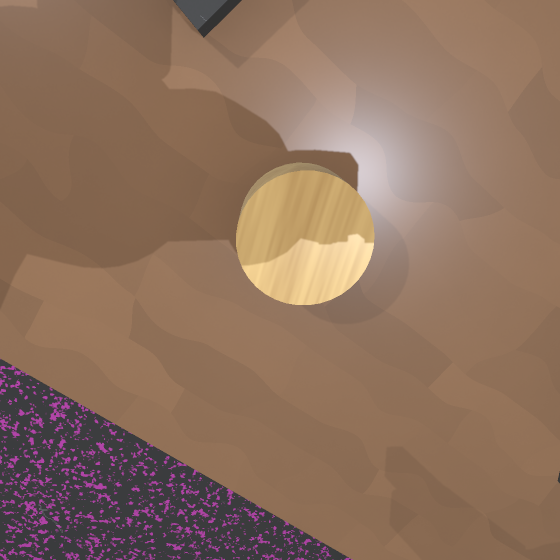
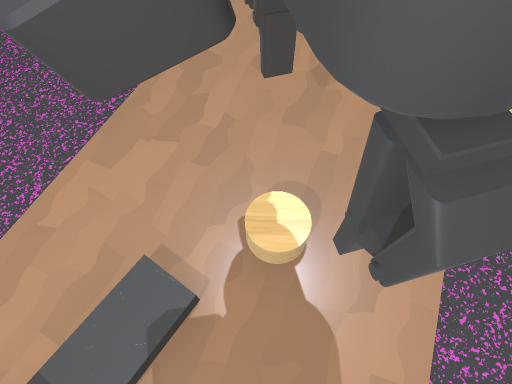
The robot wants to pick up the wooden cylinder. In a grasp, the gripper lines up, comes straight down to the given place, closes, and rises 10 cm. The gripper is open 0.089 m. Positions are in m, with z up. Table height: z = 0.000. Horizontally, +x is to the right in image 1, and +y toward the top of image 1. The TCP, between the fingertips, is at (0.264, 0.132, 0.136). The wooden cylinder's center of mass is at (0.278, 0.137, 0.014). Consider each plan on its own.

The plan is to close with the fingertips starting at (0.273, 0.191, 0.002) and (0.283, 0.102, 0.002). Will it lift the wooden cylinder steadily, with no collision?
Yes.

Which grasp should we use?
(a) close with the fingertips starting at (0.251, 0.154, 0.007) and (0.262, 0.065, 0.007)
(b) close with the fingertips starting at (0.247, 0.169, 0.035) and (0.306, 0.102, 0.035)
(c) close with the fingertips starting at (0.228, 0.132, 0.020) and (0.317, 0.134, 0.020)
(c)

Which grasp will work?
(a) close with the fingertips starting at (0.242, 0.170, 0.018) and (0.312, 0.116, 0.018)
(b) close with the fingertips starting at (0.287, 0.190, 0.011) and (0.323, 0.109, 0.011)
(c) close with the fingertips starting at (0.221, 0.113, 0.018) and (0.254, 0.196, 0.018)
(a)

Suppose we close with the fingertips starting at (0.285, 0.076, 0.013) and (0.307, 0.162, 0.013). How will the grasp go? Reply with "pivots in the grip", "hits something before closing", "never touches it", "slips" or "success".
slips

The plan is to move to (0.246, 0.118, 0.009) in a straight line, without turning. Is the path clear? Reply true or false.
false

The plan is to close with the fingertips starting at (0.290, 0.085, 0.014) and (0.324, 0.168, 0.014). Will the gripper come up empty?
Yes

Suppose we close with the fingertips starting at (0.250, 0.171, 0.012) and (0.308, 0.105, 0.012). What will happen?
It's held firmly, and lifts cleanly.

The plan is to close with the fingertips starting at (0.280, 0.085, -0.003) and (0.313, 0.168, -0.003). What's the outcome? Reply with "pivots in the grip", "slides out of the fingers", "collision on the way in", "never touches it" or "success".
collision on the way in
